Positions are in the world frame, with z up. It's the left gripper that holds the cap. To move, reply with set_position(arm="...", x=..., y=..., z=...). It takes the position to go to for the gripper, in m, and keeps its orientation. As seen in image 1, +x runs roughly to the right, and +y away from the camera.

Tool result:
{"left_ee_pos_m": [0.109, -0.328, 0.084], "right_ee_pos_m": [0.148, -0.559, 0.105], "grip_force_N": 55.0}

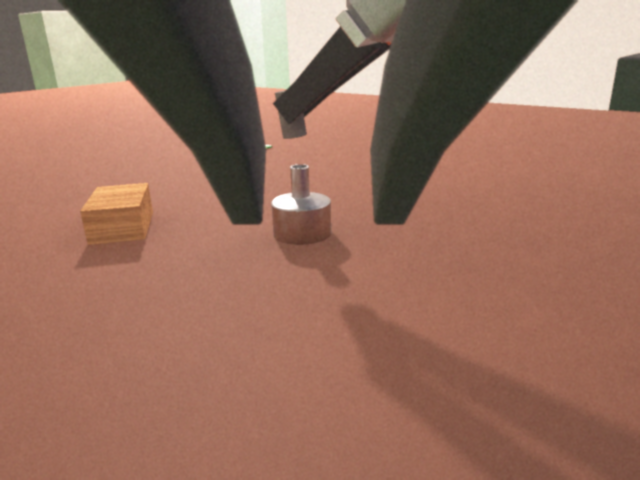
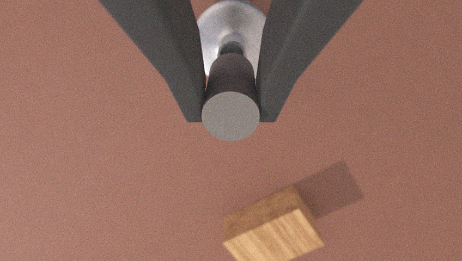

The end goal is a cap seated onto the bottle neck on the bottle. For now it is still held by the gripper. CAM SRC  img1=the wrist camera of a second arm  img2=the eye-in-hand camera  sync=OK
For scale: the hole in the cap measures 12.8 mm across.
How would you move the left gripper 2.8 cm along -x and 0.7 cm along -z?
set_position(arm="left", x=0.081, y=-0.328, z=0.077)
